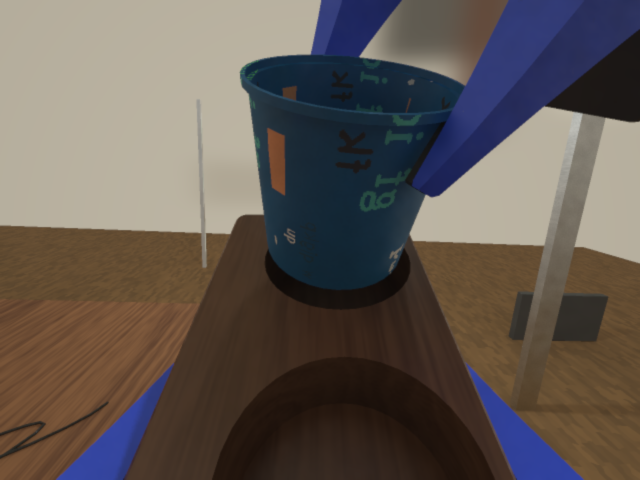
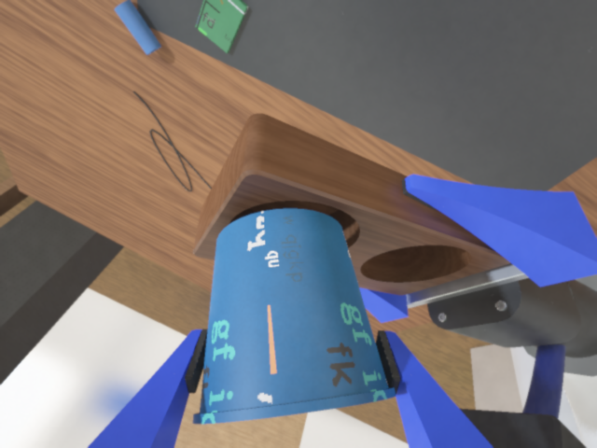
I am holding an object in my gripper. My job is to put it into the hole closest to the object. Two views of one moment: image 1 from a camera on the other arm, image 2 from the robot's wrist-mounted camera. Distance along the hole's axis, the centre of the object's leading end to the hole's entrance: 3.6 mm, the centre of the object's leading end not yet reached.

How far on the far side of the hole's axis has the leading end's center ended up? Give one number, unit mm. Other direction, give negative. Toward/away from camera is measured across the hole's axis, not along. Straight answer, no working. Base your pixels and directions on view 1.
5
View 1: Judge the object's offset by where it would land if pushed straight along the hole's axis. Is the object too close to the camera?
No.
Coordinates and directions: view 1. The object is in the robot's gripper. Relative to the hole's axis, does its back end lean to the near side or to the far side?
near side
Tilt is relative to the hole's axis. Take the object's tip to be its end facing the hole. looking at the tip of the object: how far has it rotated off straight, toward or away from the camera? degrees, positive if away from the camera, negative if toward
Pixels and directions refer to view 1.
+5°
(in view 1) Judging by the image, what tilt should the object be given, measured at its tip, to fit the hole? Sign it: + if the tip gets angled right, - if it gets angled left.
5°
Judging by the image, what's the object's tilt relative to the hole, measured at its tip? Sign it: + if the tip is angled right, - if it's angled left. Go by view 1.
-5°
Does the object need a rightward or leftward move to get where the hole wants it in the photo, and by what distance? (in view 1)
Rightward, 1 mm
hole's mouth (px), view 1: (337, 256)
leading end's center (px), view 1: (334, 239)
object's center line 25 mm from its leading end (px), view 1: (342, 178)
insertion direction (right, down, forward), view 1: [0.00, 0.83, 0.56]
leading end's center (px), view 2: (281, 242)
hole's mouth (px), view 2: (294, 236)
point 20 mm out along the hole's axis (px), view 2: (293, 286)
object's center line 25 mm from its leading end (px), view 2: (287, 308)
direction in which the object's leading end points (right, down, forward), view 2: [-0.11, -0.86, 0.49]
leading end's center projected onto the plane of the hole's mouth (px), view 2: (281, 234)
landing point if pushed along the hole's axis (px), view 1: (333, 247)
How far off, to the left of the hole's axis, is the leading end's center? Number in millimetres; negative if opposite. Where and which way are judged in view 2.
5
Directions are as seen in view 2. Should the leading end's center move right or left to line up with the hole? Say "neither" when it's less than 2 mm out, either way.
right
